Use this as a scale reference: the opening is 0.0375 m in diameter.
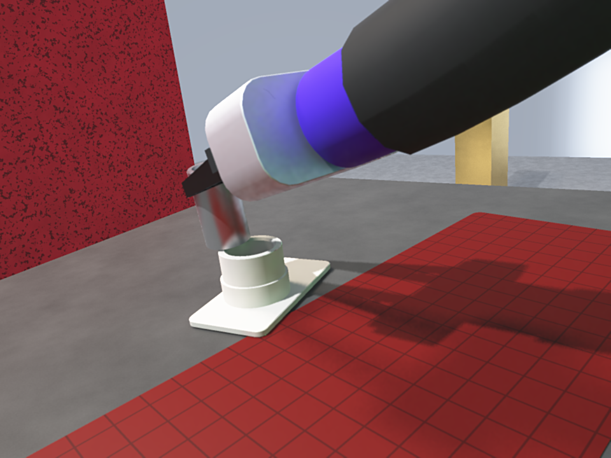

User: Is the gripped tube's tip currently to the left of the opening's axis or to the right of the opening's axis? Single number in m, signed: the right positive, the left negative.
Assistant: -0.0162
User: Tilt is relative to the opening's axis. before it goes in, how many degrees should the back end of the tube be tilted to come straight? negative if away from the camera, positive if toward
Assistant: -2°
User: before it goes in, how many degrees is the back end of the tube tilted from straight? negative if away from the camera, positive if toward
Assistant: +2°
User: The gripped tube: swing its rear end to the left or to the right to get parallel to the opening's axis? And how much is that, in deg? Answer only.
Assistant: 4° right
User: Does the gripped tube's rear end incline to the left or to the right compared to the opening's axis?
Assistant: left
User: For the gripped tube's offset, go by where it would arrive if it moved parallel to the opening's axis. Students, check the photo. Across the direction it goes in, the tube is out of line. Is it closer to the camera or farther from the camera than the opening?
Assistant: Farther
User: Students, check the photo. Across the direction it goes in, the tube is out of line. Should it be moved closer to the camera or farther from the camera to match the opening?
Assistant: Closer
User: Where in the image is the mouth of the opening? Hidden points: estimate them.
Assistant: (250, 246)
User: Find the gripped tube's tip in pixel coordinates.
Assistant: (228, 240)
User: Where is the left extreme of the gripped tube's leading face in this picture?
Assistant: (206, 245)
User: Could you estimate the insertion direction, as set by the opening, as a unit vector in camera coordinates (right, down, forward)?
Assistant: [0.11, 0.94, 0.32]
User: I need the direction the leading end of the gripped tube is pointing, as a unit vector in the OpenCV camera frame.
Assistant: [0.17, 0.92, 0.37]
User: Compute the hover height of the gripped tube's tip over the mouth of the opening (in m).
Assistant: 0.0028
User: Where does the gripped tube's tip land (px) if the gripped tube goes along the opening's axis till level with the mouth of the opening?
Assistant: (229, 243)
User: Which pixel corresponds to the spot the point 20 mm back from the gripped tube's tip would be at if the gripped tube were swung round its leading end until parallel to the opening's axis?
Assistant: (224, 216)
